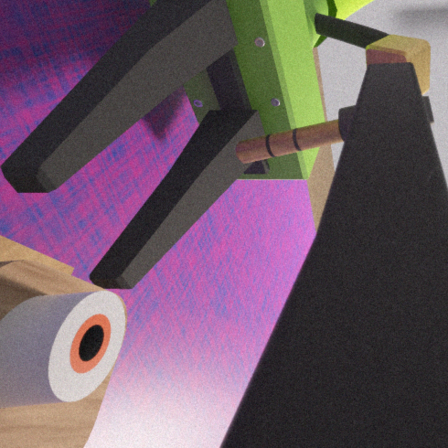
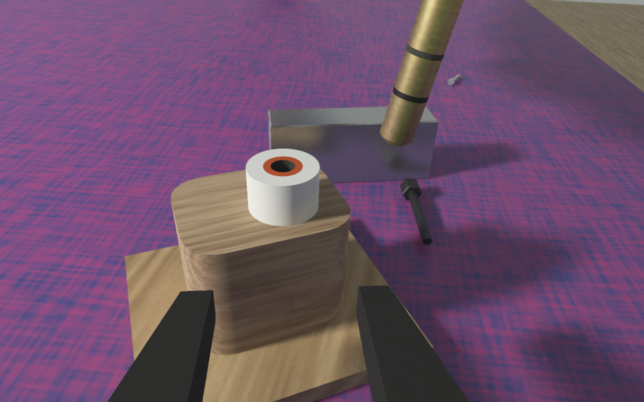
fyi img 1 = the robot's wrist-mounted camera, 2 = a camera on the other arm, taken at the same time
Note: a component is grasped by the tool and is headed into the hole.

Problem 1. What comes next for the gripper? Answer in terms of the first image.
Tilt the component's tail end 7° toward the bottom of the picture and 8° to the far side, pivoting on its tip. Shift the component 42.0 mm toward the bottom of the picture and 8.5 mm to the near side. Then push it straight in.
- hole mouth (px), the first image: (91, 342)
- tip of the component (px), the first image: (240, 152)
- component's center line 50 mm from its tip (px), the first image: (417, 113)
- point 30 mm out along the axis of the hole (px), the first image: (230, 330)
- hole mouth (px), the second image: (282, 166)
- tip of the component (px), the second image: (394, 140)
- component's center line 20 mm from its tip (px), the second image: (431, 33)
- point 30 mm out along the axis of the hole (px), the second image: (281, 60)
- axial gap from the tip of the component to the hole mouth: 27.0 mm
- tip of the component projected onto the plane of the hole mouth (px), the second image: (380, 250)
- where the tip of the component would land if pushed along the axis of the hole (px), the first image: (139, 159)
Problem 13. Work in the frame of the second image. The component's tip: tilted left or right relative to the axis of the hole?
left
